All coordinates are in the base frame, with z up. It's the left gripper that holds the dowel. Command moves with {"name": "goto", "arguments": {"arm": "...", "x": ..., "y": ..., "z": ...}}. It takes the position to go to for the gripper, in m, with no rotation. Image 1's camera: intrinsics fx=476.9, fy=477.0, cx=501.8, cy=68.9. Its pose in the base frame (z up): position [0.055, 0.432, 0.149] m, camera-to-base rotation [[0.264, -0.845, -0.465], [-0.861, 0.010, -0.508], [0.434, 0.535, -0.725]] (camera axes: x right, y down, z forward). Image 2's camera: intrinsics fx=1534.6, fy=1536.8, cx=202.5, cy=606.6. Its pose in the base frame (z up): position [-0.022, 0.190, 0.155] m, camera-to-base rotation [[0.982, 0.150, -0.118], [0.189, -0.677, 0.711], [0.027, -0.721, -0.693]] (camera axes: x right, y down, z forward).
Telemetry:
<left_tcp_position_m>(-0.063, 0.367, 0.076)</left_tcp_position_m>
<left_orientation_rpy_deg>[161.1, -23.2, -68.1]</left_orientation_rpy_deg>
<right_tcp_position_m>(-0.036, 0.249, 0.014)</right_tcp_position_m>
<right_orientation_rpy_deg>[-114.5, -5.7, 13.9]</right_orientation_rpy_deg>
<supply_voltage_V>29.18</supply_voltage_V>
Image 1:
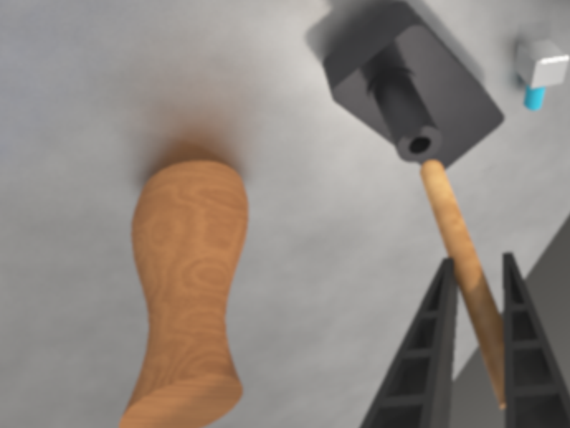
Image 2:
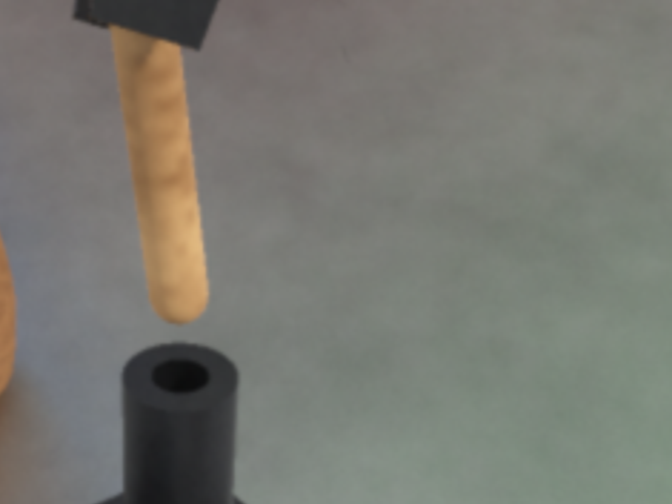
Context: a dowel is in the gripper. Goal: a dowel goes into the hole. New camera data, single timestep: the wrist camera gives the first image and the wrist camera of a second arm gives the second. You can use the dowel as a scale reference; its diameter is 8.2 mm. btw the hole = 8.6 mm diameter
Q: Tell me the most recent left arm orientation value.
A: [161.1, -23.2, -68.1]
